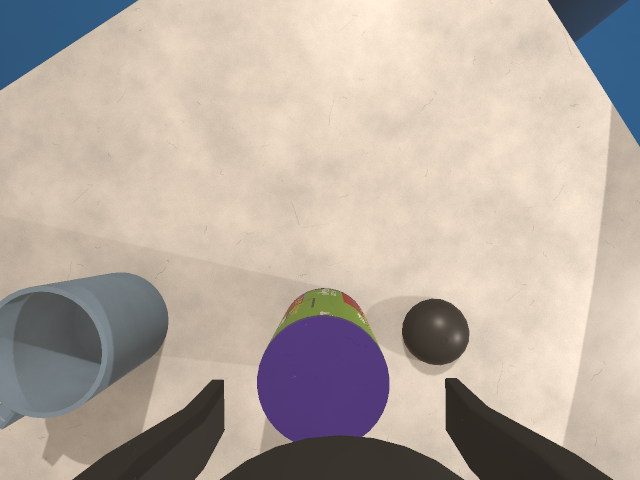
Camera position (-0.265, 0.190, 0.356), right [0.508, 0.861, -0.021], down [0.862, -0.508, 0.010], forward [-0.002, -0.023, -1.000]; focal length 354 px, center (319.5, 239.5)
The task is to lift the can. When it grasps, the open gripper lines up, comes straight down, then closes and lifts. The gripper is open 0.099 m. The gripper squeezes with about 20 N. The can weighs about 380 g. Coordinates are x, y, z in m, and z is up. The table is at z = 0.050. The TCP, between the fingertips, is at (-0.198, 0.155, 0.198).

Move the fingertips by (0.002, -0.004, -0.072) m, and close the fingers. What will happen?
It's held firmly, and lifts cleanly.

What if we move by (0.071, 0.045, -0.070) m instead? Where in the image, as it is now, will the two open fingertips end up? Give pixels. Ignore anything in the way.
(371, 414) and (526, 413)

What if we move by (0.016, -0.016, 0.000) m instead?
(212, 453) and (433, 452)

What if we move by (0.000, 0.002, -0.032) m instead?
(244, 375) and (428, 374)

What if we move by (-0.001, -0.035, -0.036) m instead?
(188, 403) and (367, 402)
